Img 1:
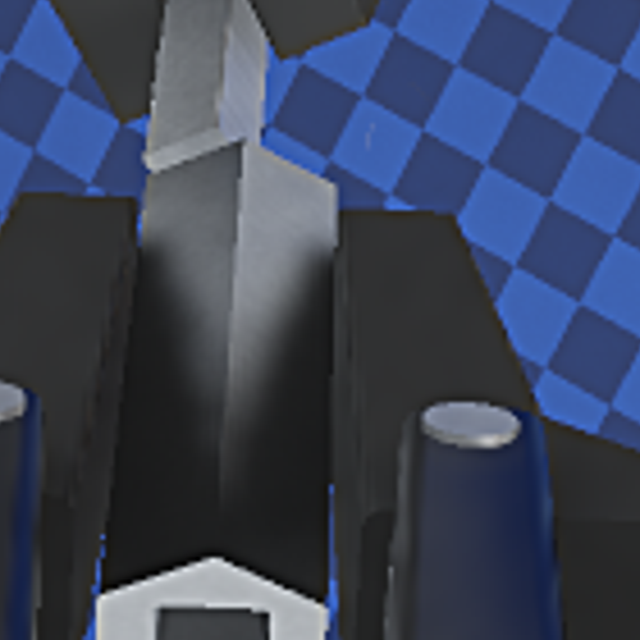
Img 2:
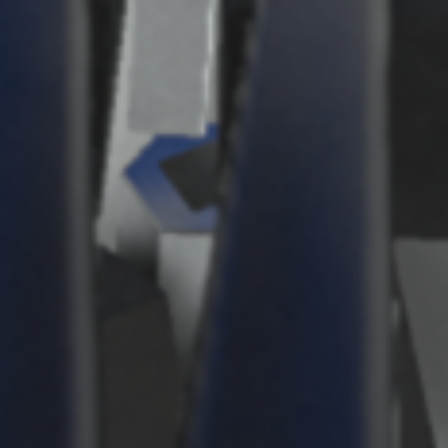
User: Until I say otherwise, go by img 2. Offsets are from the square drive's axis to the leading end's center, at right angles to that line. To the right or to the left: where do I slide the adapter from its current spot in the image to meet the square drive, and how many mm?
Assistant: To the left, 3.8 mm
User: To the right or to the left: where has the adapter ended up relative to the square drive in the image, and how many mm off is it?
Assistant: To the right, 3.8 mm
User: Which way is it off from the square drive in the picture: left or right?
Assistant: Right
